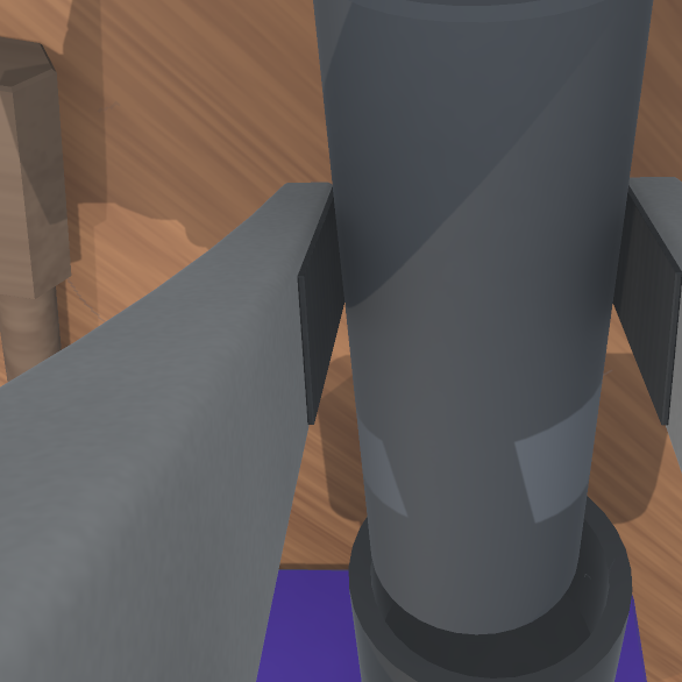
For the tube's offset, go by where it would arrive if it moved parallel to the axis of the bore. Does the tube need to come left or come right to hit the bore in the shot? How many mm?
Right, 2.4 mm
